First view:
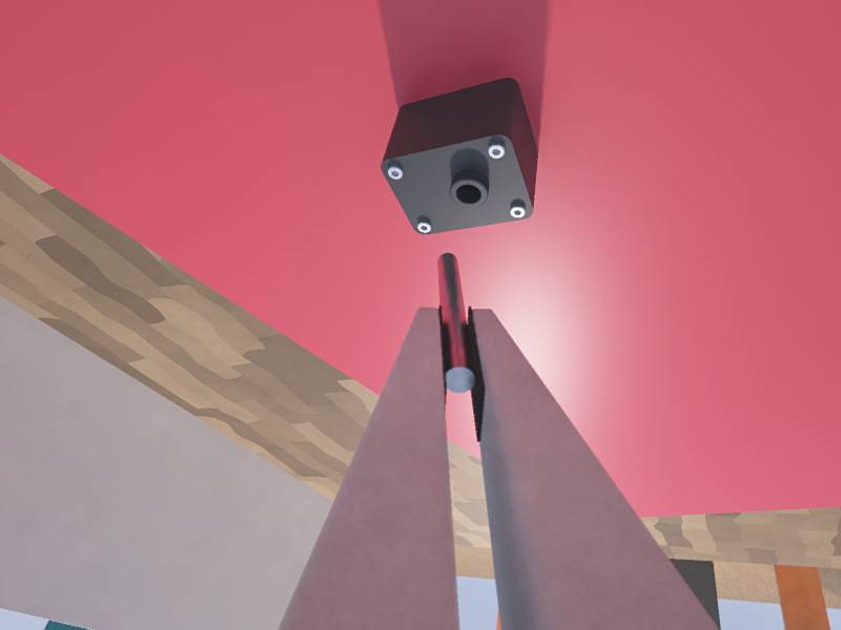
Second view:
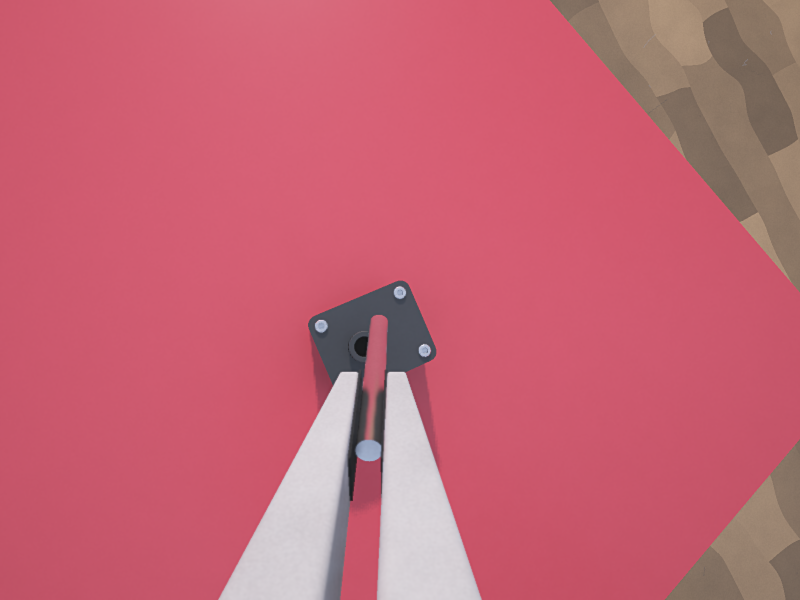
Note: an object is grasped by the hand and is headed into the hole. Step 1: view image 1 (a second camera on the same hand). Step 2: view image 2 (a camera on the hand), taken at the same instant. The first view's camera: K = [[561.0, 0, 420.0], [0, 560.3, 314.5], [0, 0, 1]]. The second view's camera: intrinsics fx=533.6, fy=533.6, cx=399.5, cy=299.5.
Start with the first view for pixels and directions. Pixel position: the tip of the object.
(447, 262)
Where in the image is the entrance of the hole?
(468, 194)
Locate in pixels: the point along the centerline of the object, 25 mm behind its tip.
(450, 291)
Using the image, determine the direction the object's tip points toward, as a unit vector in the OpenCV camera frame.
[0.01, -0.45, 0.90]
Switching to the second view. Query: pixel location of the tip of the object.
(379, 322)
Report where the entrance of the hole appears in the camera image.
(364, 346)
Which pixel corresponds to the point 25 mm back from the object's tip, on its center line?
(376, 355)
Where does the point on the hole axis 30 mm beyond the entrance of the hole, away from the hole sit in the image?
(371, 347)
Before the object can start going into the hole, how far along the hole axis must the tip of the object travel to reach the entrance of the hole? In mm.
24.8 mm
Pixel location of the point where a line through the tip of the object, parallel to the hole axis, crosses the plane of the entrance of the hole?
(372, 324)
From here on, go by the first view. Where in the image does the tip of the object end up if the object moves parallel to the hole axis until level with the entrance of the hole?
(457, 212)
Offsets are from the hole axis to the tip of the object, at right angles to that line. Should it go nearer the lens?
Yes
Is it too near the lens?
No
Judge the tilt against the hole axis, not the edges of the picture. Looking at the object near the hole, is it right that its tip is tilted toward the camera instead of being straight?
No
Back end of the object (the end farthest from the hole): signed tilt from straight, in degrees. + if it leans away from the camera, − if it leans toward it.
-29°
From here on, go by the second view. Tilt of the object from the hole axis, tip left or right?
Right
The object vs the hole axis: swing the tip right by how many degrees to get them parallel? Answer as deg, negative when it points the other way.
-8
